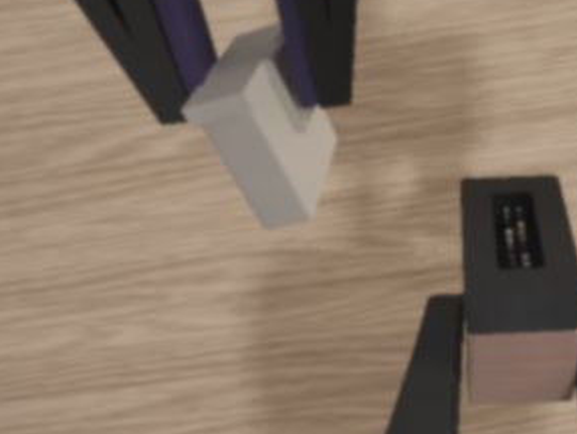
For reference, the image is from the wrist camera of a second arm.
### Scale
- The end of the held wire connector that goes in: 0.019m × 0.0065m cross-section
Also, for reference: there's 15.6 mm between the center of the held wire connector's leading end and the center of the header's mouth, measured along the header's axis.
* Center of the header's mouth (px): (516, 227)
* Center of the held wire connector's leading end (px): (304, 181)
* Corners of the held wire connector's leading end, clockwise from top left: (295, 150), (338, 138), (314, 219), (263, 232)
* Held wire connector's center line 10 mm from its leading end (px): (268, 115)
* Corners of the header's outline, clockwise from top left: (490, 193), (532, 191), (546, 267), (497, 269)
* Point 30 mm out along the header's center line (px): (519, 39)
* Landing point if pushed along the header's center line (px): (323, 273)
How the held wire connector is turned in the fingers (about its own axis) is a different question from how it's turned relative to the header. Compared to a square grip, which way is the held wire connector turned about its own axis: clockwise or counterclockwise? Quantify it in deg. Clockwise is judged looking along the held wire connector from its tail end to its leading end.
9° clockwise
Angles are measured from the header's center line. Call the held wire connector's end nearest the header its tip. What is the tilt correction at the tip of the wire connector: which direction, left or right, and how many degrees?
Left, 15°
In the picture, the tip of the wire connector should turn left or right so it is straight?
left
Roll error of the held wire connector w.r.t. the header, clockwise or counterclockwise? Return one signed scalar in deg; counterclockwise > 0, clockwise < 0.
-1
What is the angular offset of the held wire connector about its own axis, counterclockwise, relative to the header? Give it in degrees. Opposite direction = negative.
-1
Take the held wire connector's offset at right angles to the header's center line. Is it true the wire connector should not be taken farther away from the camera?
No
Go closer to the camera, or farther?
Farther.
